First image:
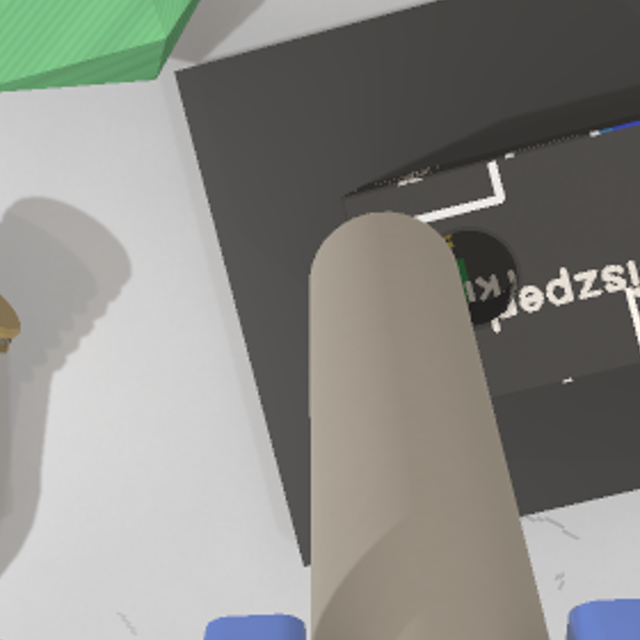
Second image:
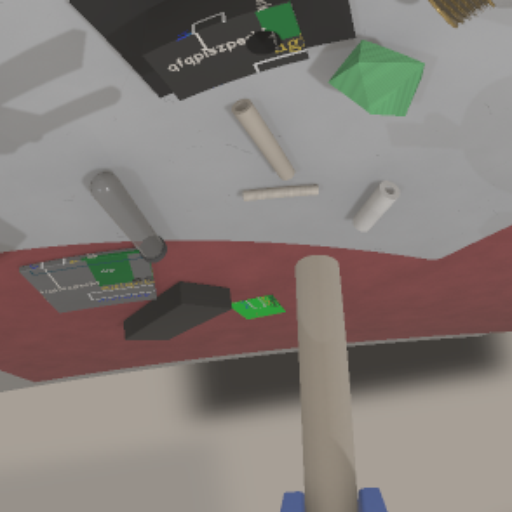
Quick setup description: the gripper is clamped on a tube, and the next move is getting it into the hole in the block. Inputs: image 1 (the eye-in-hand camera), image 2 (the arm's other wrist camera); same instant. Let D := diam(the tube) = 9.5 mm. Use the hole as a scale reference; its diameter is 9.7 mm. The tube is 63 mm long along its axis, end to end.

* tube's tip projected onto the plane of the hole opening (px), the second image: (275, 58)
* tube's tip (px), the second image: (317, 267)

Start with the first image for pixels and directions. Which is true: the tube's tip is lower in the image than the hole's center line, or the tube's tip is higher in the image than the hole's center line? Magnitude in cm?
0.65 cm higher

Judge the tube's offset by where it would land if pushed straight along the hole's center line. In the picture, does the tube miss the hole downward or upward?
It misses upward in the picture.
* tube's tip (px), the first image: (384, 283)

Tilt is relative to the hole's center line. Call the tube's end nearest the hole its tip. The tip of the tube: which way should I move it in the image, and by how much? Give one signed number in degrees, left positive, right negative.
-7°

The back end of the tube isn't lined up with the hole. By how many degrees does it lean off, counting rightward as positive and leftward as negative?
+7°
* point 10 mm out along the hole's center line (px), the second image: (267, 63)
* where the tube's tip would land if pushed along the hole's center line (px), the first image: (437, 213)
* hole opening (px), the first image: (469, 278)
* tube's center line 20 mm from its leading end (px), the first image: (399, 405)
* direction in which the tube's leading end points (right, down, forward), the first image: [0.00, -0.27, 0.96]
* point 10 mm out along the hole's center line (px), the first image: (466, 288)
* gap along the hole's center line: 7.13 cm

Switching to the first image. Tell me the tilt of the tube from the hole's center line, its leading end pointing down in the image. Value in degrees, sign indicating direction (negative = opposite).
-13

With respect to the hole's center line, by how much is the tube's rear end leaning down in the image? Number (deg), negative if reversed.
13
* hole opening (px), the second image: (264, 43)

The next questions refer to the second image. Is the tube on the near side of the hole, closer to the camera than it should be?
No

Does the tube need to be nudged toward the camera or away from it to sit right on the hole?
Toward it
